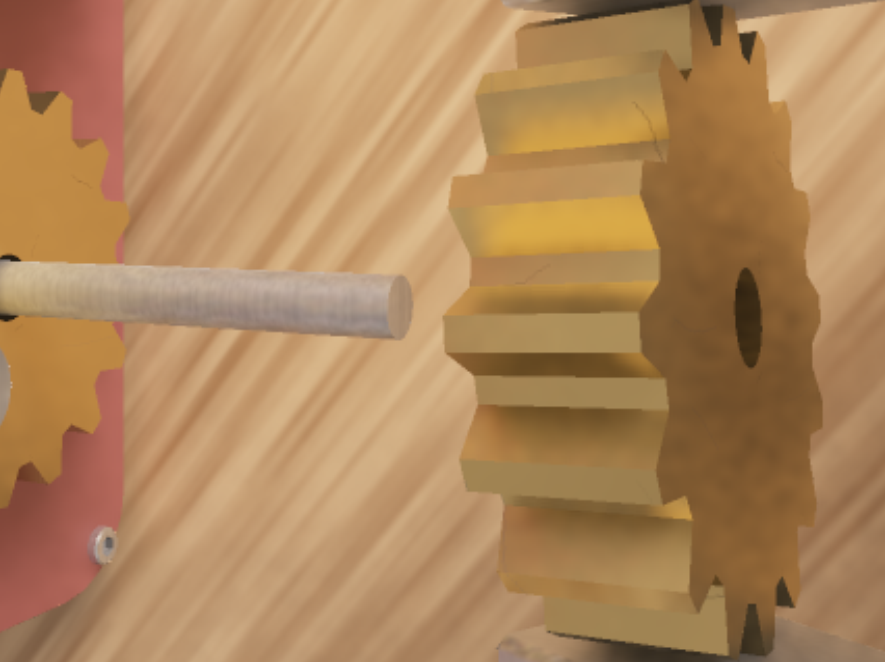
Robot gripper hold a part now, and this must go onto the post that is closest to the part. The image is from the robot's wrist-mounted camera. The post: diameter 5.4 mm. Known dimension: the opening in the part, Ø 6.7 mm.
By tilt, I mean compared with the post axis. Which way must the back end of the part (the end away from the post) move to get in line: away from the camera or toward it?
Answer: Away from the camera
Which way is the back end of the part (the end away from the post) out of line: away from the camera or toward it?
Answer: Toward it
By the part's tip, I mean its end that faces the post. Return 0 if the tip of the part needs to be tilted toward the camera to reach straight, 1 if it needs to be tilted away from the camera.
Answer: 0
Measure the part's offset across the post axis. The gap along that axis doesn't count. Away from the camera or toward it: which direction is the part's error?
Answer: Toward the camera.
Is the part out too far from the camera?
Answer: No
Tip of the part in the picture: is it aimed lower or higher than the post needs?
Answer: lower
